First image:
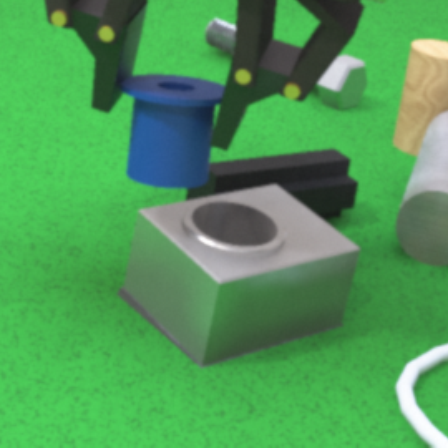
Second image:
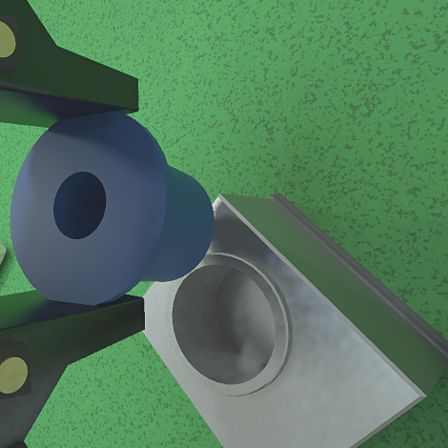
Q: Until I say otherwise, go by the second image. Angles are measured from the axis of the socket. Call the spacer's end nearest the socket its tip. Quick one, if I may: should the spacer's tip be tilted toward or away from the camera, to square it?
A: Toward

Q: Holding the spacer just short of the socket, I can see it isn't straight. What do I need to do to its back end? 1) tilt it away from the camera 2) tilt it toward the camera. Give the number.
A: 1

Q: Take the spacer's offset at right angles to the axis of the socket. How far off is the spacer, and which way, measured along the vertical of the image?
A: 24 mm toward the top

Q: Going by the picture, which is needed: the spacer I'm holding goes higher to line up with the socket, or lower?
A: lower

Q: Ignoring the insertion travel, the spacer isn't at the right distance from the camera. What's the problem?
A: It's too far from the camera.

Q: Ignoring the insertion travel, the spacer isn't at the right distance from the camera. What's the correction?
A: Bring it closer to the camera.

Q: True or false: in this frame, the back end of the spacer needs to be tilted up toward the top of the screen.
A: False

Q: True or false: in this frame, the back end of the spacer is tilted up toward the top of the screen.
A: True
